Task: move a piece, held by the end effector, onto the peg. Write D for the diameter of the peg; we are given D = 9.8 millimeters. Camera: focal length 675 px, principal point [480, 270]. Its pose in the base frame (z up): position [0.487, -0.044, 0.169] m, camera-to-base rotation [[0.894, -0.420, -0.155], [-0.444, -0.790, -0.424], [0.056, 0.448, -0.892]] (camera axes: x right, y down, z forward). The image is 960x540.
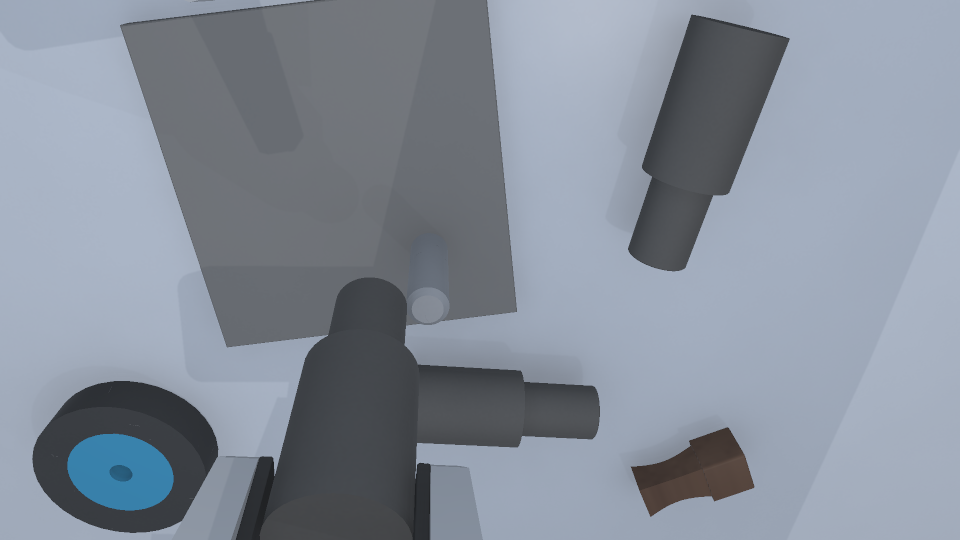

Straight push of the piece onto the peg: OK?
No. Swing the piece's rear end 6° towards the camera, pivoting on its leading end. Move the piece 12 mm right. Then slide it straight on.

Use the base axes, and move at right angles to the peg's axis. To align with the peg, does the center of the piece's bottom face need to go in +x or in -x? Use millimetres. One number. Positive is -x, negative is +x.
-10

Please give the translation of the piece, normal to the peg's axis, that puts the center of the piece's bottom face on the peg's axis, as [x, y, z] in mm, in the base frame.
[10.2, -7.1, 0.0]

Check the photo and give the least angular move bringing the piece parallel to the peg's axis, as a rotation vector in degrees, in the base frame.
[-6, 3, 0]

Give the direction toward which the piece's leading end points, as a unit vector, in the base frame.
[0.06, 0.10, -0.99]
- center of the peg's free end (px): [427, 309]
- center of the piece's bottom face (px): [371, 306]
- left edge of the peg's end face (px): [411, 307]
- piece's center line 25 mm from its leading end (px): [360, 383]
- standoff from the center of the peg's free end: 1 mm
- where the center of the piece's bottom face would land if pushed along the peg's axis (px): [372, 303]
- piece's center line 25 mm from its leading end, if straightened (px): [360, 372]
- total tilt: 6°
